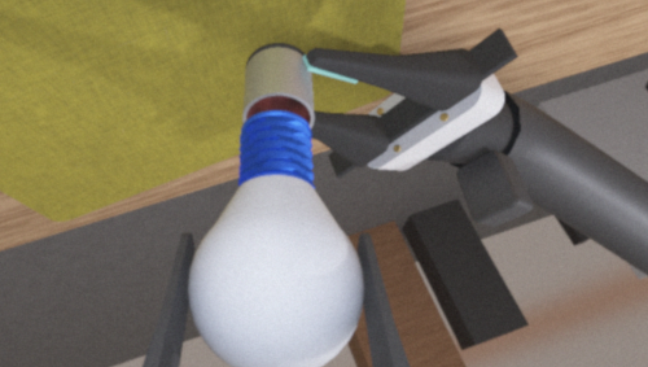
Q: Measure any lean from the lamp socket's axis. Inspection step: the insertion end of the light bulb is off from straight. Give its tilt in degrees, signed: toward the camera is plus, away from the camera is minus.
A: 7.0°
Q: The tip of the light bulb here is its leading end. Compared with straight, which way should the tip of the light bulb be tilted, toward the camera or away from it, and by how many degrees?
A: Away from the camera, 7.0°
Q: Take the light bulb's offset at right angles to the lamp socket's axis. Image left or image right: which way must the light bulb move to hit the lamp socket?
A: Image right
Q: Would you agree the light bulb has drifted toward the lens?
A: Yes
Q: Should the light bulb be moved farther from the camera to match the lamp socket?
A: Yes
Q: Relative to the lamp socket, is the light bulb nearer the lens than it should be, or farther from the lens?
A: Nearer
